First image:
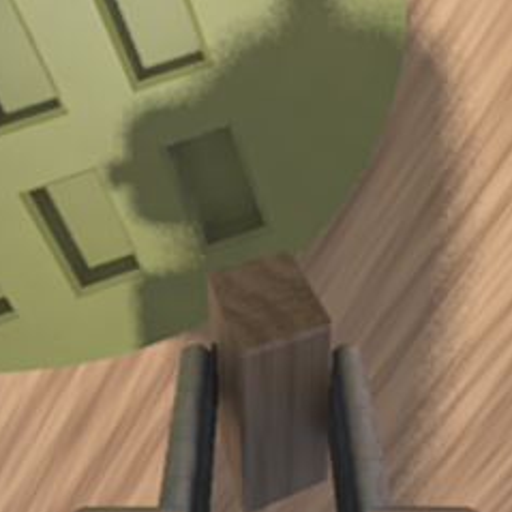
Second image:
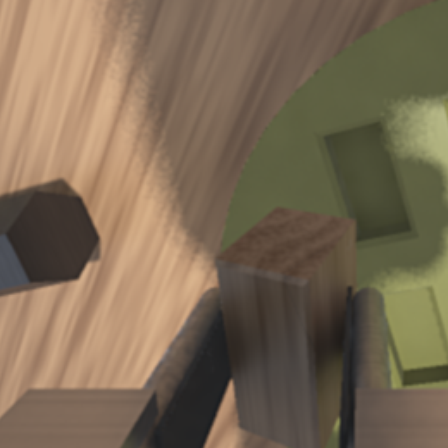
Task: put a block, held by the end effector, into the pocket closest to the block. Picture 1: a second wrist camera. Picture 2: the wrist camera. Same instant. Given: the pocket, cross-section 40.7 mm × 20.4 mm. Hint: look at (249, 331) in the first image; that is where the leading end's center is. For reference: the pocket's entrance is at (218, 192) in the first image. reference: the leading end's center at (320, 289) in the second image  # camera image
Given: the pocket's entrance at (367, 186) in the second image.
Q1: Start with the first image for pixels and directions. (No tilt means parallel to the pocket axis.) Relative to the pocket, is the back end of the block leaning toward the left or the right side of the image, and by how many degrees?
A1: Toward the right side, 13 degrees

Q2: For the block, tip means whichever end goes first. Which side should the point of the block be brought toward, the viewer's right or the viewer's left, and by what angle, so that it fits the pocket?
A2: The viewer's right, 13°

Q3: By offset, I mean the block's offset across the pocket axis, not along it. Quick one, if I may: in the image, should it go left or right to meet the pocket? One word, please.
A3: left

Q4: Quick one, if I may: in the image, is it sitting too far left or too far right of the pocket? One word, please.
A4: right

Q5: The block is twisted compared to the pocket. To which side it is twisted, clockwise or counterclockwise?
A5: Clockwise

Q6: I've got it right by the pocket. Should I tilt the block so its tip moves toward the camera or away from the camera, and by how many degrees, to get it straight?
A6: Tip toward the camera, 3°

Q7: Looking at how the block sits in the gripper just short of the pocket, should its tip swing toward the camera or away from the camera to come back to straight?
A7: Its tip should swing 3° toward the camera.

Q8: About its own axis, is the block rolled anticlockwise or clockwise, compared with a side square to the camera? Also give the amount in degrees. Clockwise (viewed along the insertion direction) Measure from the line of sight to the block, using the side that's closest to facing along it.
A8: 16 degrees clockwise

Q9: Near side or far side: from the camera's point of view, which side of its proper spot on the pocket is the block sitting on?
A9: Near side

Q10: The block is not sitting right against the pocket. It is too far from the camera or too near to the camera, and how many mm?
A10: Too near to the camera, by 3.2 mm.
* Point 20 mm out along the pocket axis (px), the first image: (222, 236)
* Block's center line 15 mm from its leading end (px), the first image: (275, 393)
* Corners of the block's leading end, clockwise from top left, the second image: (282, 208), (353, 220), (357, 364), (293, 346)
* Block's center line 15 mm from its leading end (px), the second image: (286, 338)
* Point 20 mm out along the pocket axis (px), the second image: (359, 210)
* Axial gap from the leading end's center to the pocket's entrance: 54.4 mm
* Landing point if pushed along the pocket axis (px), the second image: (357, 195)
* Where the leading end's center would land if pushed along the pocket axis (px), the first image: (229, 181)
